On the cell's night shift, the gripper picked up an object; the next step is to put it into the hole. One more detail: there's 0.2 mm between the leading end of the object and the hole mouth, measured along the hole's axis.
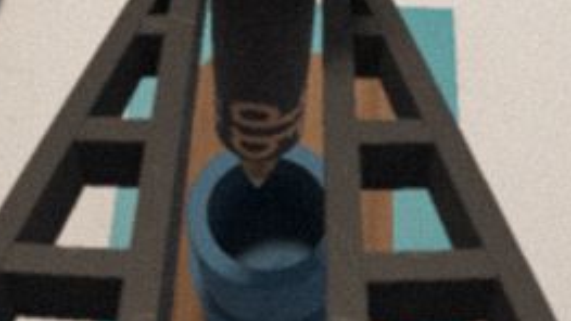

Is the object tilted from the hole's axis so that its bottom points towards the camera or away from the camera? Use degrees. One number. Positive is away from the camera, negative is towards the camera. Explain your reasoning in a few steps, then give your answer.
If it were straight, the object would be seen about 23° from end-on
It's seen about 27° from end-on
Its top leans 27 - 23 = 4° away from the camera, so its bottom points towards the camera
So: -4

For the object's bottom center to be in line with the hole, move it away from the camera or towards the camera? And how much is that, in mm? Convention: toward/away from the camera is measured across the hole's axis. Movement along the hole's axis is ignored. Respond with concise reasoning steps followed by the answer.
Bottom at (257, 182), hole at (267, 211)
Gap along the axis ≈ 0.2 mm
Pushed straight in, it lands at (257, 183)
Its miss has a component of 29.4 px away from the camera
Scale that way ≈ 5.15 px/mm
Offset = 29.4 / 5.15 = 5.7 mm
So: Towards, 5.7 mm

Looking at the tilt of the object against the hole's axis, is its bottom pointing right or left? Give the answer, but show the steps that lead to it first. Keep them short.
Bottom at (257, 182)
50 mm back along its center line: (262, 14)
If it were straight, that would be at (241, 36)
The difference has a component of 22.8 px right
At about 7.36 px/mm, that's 22.8 / 7.36 = 3.1 mm
Its top leans asin(3.1 / 50) = 4° that way, so its bottom points left
So: Left
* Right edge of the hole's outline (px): (328, 205)
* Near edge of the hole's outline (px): (273, 269)
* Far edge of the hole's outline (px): (261, 156)
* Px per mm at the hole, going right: 5.7
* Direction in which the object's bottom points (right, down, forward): [-0.05, 0.66, 0.75]
